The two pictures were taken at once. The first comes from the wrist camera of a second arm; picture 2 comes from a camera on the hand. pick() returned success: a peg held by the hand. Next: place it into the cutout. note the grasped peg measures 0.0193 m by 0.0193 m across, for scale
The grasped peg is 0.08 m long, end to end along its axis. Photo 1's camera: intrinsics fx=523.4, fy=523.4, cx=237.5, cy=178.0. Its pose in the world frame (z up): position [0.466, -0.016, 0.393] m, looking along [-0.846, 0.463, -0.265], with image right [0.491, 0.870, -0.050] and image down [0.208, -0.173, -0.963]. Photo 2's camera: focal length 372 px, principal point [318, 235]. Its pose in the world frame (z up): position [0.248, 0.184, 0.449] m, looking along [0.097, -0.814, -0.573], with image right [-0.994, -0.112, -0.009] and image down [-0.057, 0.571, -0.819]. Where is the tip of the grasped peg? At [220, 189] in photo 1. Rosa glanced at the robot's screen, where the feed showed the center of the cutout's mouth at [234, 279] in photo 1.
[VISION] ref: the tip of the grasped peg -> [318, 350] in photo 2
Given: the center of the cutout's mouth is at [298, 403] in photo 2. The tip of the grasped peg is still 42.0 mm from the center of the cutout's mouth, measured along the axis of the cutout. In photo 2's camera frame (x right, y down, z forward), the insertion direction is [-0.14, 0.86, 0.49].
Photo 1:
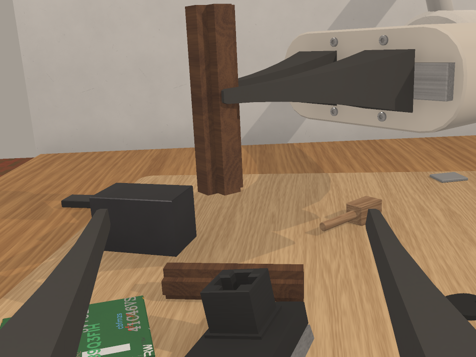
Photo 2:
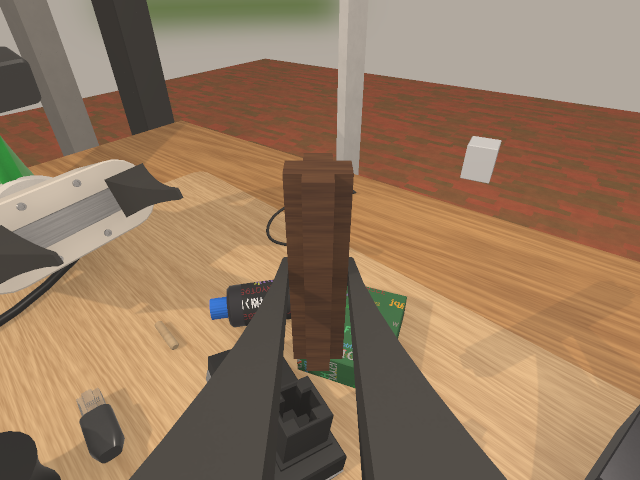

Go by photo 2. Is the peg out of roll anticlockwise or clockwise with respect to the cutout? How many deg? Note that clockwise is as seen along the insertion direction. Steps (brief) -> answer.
Across its tip, its midline runs from [294, 350] to [341, 350]
Matched to the cutout, that would run from [297, 360] to [337, 340]
So it's rolled about 31° clockwise
Final answer: 31 degrees clockwise
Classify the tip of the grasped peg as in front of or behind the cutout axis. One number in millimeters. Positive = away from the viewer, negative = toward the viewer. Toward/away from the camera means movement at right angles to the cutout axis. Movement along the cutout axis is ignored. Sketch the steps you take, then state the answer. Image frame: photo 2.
Photo 2: tip at [318, 350], cutout at [298, 403]
Photo 1: tip at [220, 189], cutout at [234, 279]
Let g be the gap along the axis, d the offset away from photo 2's camera, and s the offset to the right in photo 2
s ≈ 4.1 mm
In photo 2 it looks 20.7 mm out along the axis: 0.59 g + 0.81 d - 0.01 s = 20.7
In photo 1 it looks 41.1 mm out along the axis: 0.93 g - 0.14 d + 0.34 s = 41.1
Solving: g = 41.9 mm, d = -4.9 mm
Final answer: -4.9
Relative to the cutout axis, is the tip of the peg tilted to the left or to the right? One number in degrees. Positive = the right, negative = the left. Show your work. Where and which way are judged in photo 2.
Tip at [318, 350]
50 mm back along its center line: [318, 252]
If it were straight, that would be at [338, 245]
The difference has a component of 18.8 px to the left
At about 3.01 px/mm, that's 18.8 / 3.01 = 6.2 mm
Its rear end leans asin(6.2 / 50) = 7° that way, so its tip points to the right
Final answer: 7
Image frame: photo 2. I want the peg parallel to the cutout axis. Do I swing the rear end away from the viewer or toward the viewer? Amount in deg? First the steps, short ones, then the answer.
Tip at [318, 350]
50 mm back along its center line: [318, 252]
If it were straight, that would be at [338, 245]
The difference has a component of 9.2 px toward the viewer
At about 1.56 px/mm, that's 9.2 / 1.56 = 5.9 mm
Its rear end leans asin(5.9 / 50) = 7° that way, so its tip points away from the viewer
Final answer: 7 degrees away
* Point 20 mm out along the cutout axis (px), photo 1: [225, 239]
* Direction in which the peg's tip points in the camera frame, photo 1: [0.05, 0.97, 0.25]
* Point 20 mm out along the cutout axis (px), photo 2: [303, 374]
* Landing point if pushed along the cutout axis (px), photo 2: [305, 414]
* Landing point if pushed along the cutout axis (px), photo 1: [239, 273]
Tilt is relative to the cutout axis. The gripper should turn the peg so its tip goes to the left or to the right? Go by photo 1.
So the tip goes to the right.
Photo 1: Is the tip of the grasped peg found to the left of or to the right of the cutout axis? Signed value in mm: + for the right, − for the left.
3.0
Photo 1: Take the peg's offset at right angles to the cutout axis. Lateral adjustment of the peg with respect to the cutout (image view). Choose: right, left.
Left
